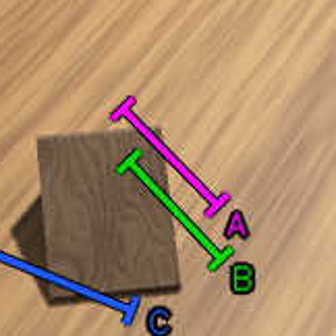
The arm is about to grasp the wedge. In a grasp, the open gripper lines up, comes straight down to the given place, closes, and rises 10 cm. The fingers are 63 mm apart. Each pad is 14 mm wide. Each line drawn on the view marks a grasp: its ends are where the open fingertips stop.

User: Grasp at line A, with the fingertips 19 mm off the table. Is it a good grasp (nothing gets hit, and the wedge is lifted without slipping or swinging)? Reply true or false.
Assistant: false
